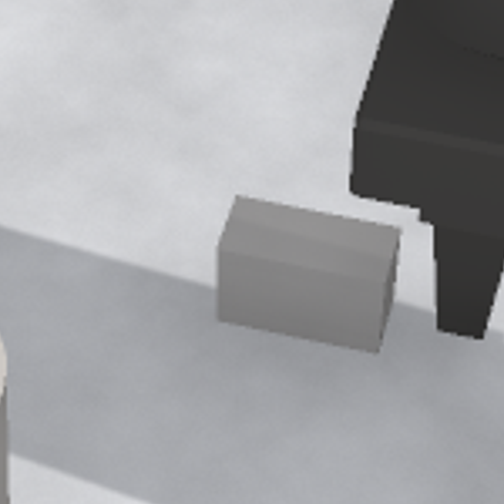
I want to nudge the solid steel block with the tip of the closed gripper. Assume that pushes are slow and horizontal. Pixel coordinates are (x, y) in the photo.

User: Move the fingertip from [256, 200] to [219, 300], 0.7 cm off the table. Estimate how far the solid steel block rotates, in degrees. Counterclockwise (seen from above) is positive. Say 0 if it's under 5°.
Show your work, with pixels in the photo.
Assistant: In the photo, it goes mostly down.
The center of mass is at [307, 275]. Projected to the push's height, it's at [306, 296].
The push's line passes left of the center of mass.
Pushing down, left of the center of mass, turns it counterclockwise.
Answer: 48
